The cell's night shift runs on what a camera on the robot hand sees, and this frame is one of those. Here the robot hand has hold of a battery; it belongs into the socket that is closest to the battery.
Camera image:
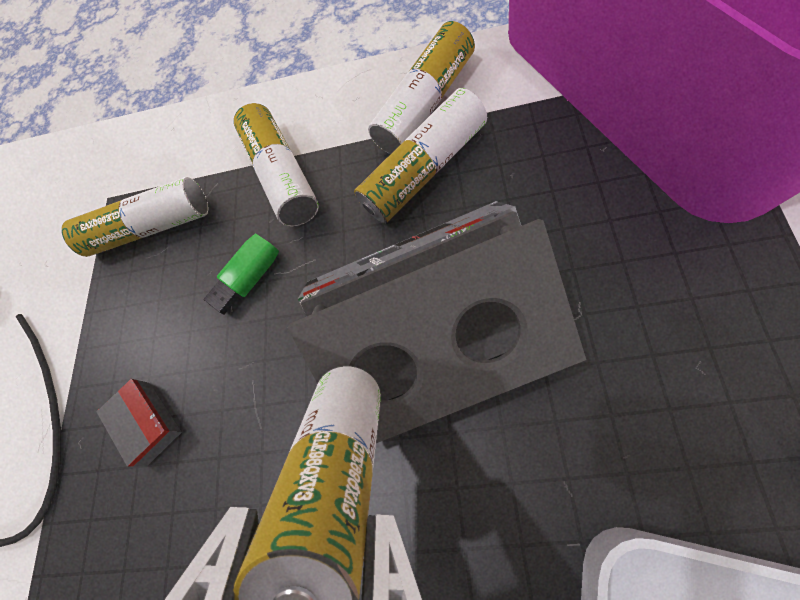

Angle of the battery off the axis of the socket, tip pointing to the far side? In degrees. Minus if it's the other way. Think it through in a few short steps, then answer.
If it were straight, the battery would be seen about 30° from end-on
It's seen about 29° from end-on
Its tail end leans 30 - 29 = 1° to the near side, so its tip points to the far side
So: 1
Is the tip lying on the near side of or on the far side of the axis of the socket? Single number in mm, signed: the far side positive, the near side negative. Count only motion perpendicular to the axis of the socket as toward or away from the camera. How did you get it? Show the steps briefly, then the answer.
Tip at (348, 395), socket at (385, 377)
Gap along the axis ≈ 3.1 mm
Pushed straight in, it lands at (348, 391)
Its miss has a component of 13.8 px to the far side
Scale that way ≈ 2.73 px/mm
Offset = 13.8 / 2.73 = 5.1 mm
So: 5.1
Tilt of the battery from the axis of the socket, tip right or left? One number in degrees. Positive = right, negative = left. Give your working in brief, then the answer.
Tip at (348, 395)
50 mm back along its center line: (318, 511)
If it were straight, that would be at (335, 515)
The difference has a component of 16.8 px left
At about 4.77 px/mm, that's 16.8 / 4.77 = 3.5 mm
Its tail end leans asin(3.5 / 50) = 4° that way, so its tip points right
So: 4
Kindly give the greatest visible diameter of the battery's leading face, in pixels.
65
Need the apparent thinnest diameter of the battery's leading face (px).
58
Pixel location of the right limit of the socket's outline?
(417, 378)
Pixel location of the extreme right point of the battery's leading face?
(380, 397)
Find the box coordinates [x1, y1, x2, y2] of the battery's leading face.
[315, 365, 380, 424]
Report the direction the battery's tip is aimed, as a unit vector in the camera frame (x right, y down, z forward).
[0.01, -0.27, 0.96]
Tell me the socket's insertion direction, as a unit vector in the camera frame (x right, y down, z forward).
[-0.06, -0.29, 0.95]
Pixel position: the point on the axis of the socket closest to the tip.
(385, 382)
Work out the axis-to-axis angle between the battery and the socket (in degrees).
4
